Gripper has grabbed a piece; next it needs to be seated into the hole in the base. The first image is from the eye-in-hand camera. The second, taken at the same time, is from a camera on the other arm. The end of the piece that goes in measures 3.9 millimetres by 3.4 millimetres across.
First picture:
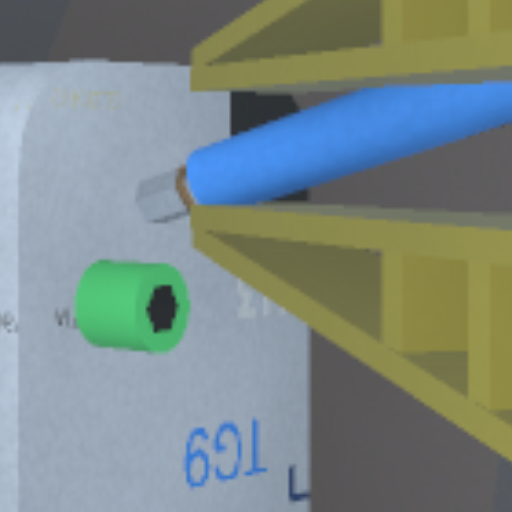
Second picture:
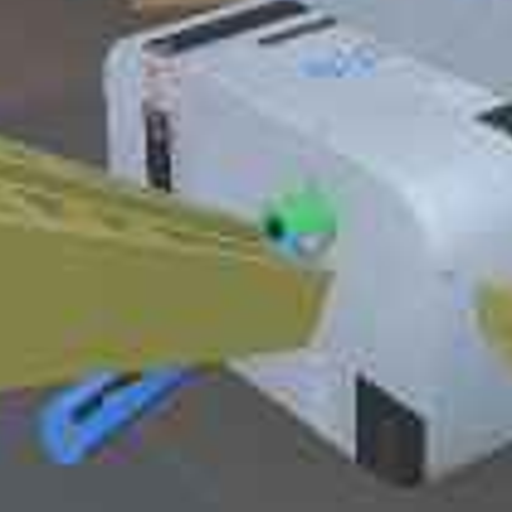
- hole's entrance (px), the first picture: [162, 308]
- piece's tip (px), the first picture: [149, 203]
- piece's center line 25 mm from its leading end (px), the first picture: [437, 104]
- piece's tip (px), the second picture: [315, 241]
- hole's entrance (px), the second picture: [276, 232]
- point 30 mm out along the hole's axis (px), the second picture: [64, 313]
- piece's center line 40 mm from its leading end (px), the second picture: [93, 410]
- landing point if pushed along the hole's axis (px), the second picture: [322, 238]
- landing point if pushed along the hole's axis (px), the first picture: [138, 202]

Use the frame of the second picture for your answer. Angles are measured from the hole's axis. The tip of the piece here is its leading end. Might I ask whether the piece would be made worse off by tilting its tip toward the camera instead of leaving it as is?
No

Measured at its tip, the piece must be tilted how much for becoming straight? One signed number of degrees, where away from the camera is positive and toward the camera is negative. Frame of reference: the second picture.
-13°

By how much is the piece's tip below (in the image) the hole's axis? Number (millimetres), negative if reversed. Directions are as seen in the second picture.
+2.5

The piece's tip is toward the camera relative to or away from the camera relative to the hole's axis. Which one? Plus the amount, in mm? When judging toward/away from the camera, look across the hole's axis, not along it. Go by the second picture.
toward, 8.9 mm

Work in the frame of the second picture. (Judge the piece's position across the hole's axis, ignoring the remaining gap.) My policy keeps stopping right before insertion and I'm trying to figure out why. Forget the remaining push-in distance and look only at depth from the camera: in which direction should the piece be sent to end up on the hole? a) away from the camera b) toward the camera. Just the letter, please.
a

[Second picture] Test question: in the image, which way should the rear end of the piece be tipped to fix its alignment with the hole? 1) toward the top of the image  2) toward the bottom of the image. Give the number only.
1

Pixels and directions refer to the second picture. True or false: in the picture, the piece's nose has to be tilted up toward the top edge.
False

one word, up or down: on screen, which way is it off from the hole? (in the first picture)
up

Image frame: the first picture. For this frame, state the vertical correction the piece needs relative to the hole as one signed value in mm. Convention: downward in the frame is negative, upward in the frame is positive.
-8.4 mm

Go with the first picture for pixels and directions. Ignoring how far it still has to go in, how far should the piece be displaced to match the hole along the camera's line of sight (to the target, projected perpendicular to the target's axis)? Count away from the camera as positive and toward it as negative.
+3.8 mm
